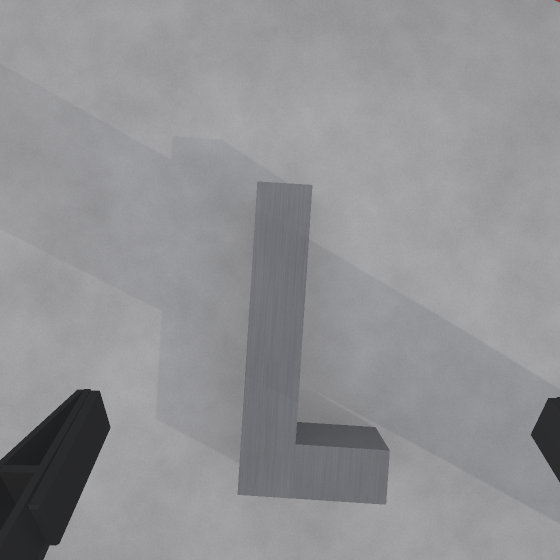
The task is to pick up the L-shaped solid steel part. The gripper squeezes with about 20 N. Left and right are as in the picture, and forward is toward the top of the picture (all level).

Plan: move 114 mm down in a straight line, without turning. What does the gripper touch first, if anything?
Nothing
